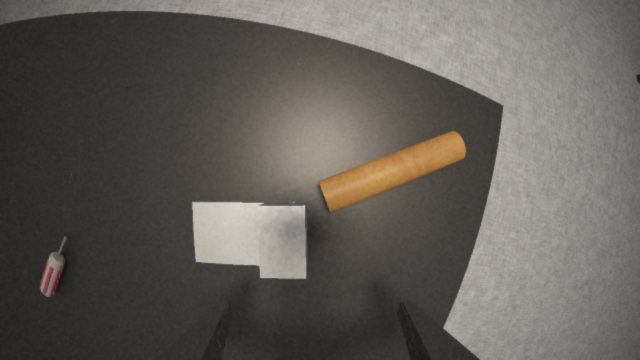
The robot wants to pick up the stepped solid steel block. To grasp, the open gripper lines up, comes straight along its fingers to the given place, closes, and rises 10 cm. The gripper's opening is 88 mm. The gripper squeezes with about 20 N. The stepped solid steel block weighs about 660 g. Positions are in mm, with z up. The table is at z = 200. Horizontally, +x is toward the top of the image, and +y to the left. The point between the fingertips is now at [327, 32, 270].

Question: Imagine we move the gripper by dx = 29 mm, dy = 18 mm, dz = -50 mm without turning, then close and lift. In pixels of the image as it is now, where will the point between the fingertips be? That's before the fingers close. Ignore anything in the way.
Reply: [287, 238]

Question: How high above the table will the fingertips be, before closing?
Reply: 20 mm

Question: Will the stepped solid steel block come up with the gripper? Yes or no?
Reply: Yes

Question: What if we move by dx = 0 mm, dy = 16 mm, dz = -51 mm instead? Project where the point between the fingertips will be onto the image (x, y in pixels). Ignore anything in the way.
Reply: [290, 279]

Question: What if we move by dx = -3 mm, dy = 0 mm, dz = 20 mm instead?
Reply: [315, 338]

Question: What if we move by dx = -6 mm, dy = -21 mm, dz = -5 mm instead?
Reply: [354, 315]

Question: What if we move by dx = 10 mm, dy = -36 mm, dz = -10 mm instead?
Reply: [380, 285]
